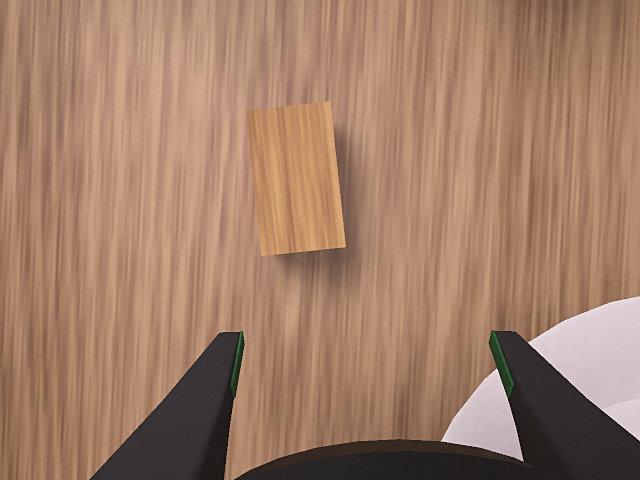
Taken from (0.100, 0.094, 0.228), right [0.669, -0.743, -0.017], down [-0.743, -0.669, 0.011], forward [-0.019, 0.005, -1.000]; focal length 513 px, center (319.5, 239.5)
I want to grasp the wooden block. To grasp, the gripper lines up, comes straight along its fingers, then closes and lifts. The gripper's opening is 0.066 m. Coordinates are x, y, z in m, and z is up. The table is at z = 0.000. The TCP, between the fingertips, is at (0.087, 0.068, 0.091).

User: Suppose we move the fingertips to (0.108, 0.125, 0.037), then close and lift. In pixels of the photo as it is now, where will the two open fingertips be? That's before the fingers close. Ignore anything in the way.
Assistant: (192, 165) and (369, 163)

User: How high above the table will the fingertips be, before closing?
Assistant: 0.037 m

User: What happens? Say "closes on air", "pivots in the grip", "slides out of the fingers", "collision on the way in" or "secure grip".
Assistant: closes on air

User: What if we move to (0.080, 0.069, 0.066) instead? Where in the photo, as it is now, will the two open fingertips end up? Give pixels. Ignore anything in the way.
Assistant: (241, 335) and (449, 334)

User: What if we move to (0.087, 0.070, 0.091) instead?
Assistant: (237, 331) and (483, 330)
